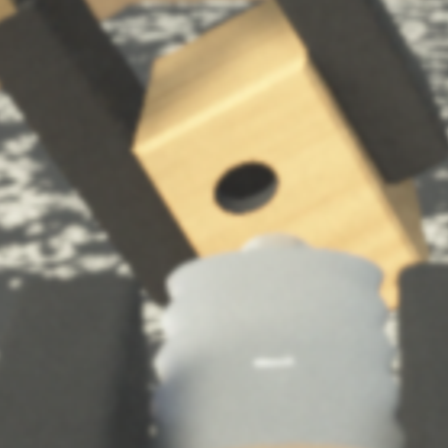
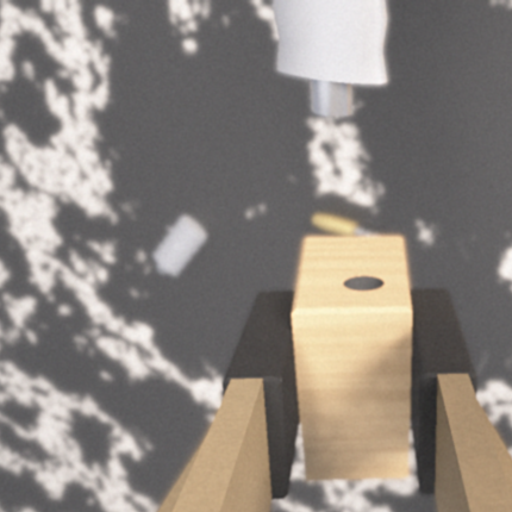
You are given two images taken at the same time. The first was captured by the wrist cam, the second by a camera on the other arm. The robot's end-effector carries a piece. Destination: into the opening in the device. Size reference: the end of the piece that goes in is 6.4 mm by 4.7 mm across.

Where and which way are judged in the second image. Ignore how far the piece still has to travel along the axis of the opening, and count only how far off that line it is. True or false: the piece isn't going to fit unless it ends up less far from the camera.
False
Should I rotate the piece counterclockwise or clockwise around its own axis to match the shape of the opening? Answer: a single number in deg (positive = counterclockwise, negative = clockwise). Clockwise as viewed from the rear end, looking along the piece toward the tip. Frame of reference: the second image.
27
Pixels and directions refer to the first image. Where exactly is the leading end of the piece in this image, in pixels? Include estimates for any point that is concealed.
[276, 258]
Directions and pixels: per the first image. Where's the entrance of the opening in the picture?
[246, 188]
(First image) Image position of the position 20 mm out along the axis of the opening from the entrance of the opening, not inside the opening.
[242, 257]
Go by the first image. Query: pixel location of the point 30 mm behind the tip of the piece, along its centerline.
[276, 406]
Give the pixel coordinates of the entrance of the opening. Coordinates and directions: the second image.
[363, 283]
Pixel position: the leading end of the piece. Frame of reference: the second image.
[332, 112]
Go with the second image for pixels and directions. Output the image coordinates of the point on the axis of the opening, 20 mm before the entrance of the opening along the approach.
[361, 167]
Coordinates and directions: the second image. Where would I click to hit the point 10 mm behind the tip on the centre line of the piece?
[329, 39]
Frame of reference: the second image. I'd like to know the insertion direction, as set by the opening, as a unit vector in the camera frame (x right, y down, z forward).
[-0.02, 0.86, 0.51]
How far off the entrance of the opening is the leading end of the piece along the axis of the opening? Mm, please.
28.7 mm
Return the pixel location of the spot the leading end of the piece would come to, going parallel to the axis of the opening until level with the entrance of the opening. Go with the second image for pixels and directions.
[339, 287]
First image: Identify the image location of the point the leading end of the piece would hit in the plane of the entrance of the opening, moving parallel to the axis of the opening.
[276, 158]
